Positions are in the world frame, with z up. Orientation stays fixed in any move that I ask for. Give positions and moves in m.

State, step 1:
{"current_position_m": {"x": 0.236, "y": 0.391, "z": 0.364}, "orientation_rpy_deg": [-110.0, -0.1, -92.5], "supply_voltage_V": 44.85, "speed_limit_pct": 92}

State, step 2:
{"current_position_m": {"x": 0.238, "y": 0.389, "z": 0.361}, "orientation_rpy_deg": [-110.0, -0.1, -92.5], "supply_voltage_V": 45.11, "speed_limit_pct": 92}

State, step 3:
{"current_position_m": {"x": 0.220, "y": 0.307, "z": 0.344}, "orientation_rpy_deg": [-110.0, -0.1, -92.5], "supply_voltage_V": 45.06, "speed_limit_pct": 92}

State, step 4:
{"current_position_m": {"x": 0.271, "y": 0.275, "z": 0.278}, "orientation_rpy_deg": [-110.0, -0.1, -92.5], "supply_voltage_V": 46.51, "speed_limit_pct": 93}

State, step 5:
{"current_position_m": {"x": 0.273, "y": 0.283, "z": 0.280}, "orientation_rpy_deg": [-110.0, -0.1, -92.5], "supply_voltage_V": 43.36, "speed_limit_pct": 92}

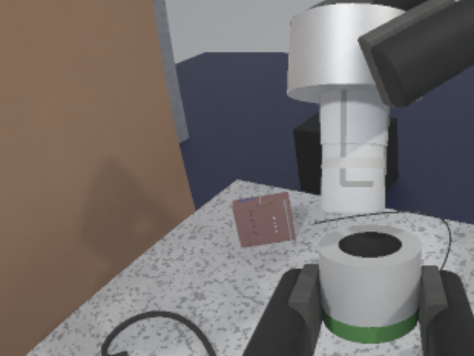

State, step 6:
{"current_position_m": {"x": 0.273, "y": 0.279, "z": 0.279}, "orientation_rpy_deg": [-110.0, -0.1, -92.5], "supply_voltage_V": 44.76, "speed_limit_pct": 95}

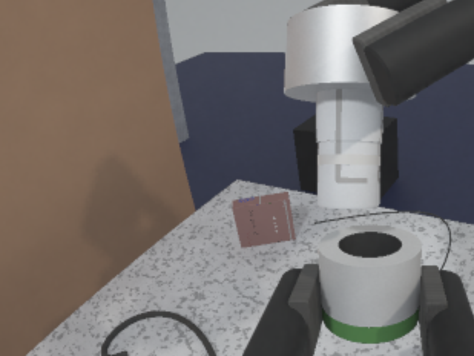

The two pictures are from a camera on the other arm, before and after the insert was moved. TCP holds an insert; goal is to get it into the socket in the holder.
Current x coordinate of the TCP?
0.273 m
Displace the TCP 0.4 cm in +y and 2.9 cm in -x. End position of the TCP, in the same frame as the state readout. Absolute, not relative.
{"x": 0.244, "y": 0.283, "z": 0.279}
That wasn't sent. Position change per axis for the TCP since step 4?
{"x": 0.002, "y": 0.004, "z": 0.001}
